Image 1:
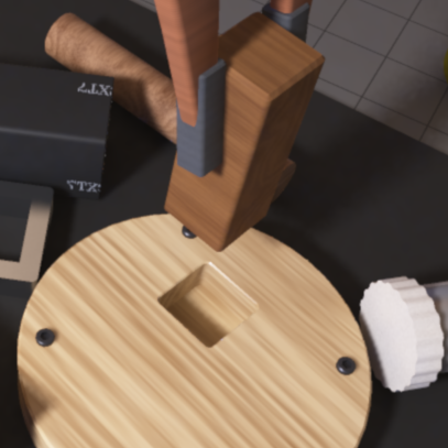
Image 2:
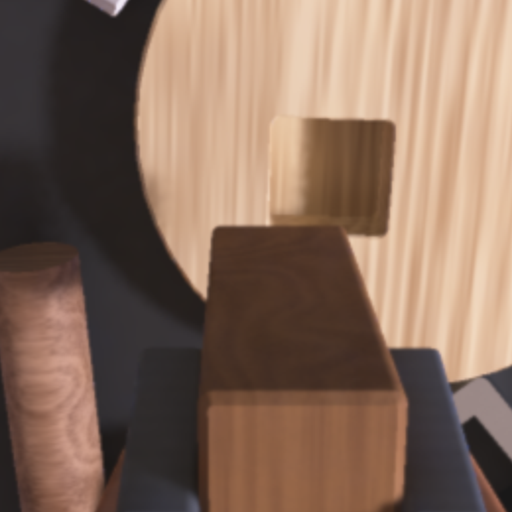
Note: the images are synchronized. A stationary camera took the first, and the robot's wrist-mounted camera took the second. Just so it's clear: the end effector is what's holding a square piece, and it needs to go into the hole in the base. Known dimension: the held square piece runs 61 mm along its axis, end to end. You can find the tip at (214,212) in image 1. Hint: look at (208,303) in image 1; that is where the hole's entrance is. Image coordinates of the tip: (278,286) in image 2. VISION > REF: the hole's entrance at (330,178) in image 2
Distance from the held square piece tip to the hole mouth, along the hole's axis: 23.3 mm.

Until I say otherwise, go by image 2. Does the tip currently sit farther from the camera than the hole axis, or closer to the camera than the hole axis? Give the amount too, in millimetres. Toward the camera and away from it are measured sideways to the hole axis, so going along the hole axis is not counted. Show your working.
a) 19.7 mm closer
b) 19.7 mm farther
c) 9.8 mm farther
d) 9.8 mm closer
Image 2: tip at (278,286), hole at (330,178)
Image 1: tip at (214,212), hole at (208,303)
Let g be the gap along the axis, d the offset away from image 2's camera, and s the offset to the right in image 2
s ≈ -13.1 mm
In image 2 it looks 13.7 mm out along the axis: 0.26 g + 0.96 d + 0.13 s = 13.7
In image 1 it looks 25.4 mm out along the axis: 0.56 g + 0.19 d - 0.81 s = 25.4
Solving: g = 23.1 mm, d = 9.8 mm
Answer: c

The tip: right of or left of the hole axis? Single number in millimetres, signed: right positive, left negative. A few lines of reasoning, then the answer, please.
Tip at (278,286), hole at (330,178)
Gap along the axis ≈ 23.3 mm
Pushed straight in, it lands at (272,242)
Its miss has a component of 70.2 px left
Scale that way ≈ 5.36 px/mm
Offset = 70.2 / 5.36 = 13.1 mm
Answer: -13.1
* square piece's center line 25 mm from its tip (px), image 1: (232,154)
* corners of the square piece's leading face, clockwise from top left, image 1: (167,210), (212,175), (262,215), (217,251)
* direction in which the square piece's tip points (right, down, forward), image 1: [-0.06, 0.53, 0.84]
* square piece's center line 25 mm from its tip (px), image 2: (285,349)
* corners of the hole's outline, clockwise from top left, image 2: (272,117), (394,120), (385,237), (268,233)
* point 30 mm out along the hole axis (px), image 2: (348,226)
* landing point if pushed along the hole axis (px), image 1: (200,258)
